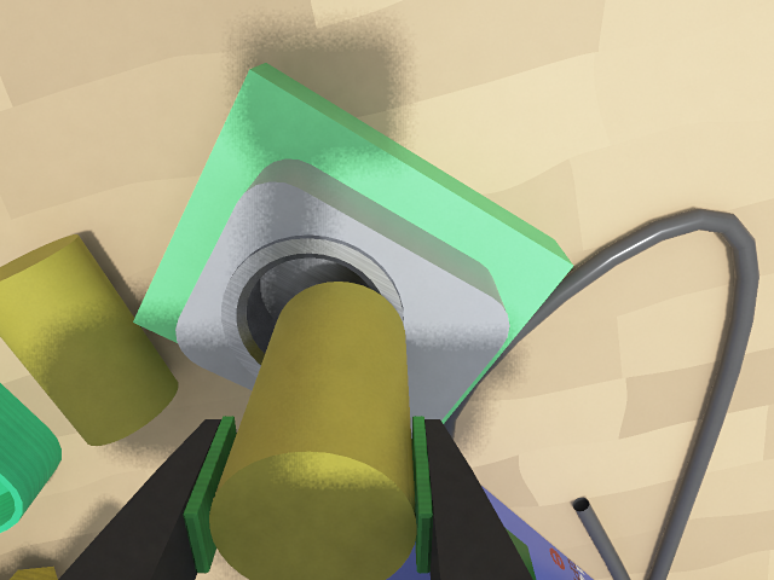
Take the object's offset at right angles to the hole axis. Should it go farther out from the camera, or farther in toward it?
Farther in toward the camera, 2.6 mm.

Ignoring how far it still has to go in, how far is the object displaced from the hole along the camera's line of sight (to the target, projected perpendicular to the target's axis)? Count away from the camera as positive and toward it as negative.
+2.6 mm

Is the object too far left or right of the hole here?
right

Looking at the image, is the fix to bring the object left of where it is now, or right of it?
The fix is to bring it left.
